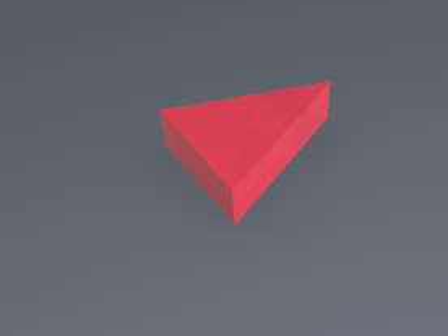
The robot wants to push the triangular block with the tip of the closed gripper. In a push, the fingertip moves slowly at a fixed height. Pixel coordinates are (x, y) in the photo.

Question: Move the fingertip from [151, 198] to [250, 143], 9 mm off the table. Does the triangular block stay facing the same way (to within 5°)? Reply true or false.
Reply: true
